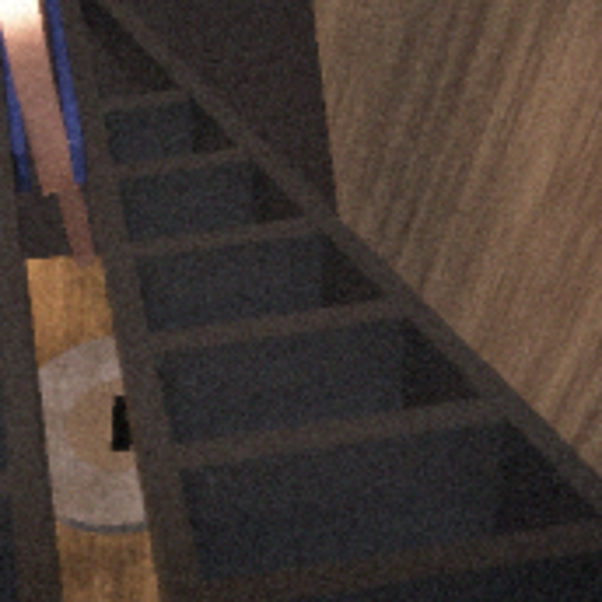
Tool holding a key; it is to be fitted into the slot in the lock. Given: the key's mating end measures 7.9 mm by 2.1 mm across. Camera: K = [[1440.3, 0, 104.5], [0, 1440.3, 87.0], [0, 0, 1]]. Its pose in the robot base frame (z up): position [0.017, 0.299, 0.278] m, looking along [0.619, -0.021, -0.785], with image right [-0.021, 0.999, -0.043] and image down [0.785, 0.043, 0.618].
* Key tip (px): (84, 252)
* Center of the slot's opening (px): (122, 423)
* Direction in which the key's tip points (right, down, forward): [0.12, 0.65, 0.75]
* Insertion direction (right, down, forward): [0.15, 0.78, 0.61]
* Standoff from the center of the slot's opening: 29.1 mm
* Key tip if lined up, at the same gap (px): (85, 251)
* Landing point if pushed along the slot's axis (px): (121, 423)
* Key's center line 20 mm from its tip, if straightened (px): (53, 109)
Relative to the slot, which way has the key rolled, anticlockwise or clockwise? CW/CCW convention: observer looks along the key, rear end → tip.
Anticlockwise
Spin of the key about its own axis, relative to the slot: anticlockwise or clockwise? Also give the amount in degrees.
9 degrees anticlockwise
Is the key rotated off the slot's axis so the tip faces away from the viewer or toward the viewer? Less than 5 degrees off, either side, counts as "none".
Away
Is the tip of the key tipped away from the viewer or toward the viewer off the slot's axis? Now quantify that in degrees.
11 degrees away
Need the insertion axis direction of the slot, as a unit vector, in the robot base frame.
[0.99, 0.17, 0.00]
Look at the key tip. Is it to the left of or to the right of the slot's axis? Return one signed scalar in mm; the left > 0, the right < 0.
0.1
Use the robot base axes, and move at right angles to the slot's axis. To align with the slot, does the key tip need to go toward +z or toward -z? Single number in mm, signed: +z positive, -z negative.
-0.1
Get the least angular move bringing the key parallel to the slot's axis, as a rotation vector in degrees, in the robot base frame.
[2, -11, 2]
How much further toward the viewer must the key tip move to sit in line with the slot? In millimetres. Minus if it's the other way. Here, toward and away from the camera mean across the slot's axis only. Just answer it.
-0.1
